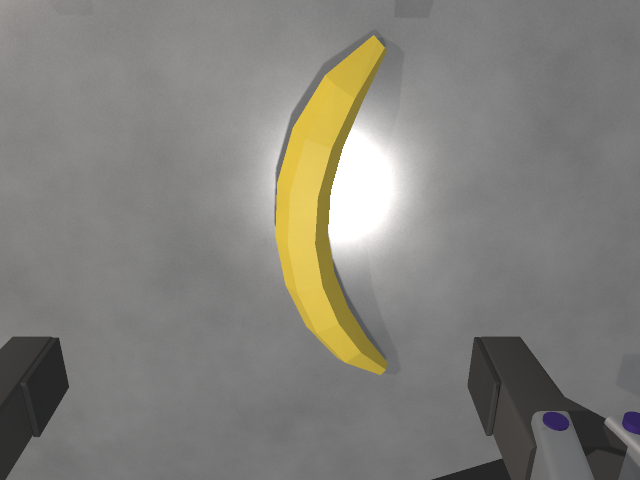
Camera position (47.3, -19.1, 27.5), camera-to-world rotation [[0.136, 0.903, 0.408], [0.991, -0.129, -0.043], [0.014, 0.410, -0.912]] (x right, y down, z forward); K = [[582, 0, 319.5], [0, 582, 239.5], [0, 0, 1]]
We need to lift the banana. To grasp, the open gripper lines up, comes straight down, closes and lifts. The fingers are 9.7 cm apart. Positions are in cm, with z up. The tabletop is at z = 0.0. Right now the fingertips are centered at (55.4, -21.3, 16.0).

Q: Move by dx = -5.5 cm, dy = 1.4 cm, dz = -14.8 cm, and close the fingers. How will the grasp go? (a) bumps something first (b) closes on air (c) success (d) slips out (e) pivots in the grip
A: d
